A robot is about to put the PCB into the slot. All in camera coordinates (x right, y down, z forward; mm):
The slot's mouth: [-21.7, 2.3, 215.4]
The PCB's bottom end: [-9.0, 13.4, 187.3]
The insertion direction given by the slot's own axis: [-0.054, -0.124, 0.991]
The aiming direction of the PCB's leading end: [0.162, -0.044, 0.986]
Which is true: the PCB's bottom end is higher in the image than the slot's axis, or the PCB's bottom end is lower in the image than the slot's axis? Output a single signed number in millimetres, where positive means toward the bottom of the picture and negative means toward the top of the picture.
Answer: 8

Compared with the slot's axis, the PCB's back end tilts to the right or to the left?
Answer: left

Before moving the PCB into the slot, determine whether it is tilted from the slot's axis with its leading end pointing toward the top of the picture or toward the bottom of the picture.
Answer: down

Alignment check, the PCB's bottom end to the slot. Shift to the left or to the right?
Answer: left
